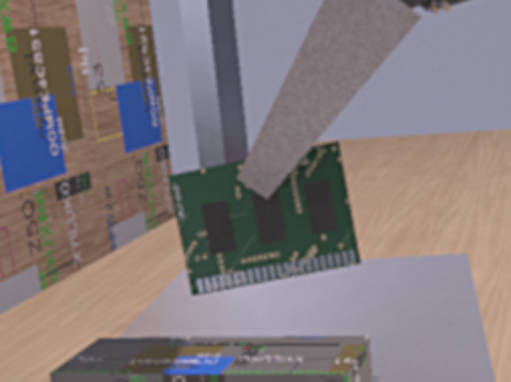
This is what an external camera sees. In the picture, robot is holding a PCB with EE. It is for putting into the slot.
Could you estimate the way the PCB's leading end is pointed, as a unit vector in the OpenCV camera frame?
[0.19, 0.98, 0.09]

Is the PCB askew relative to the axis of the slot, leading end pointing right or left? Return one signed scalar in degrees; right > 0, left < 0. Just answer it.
5

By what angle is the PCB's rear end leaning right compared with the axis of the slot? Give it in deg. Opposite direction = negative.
-5

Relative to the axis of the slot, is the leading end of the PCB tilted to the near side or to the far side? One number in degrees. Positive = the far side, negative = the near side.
-16

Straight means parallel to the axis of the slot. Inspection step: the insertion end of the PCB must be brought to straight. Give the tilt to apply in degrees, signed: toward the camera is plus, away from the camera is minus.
-16°

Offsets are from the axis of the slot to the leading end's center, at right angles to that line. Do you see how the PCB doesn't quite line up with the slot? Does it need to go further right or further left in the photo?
It needs to go further left.

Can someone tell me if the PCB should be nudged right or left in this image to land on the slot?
It should be nudged left.

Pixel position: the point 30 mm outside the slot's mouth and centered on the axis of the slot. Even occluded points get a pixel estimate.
(238, 231)

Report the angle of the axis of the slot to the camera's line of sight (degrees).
73°

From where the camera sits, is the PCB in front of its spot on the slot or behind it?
behind

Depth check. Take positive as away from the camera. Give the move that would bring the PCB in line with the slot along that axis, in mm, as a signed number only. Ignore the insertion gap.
-11.3

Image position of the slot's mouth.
(251, 344)

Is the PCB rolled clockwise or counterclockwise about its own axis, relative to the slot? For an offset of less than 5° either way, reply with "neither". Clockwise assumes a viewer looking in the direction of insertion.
Counterclockwise
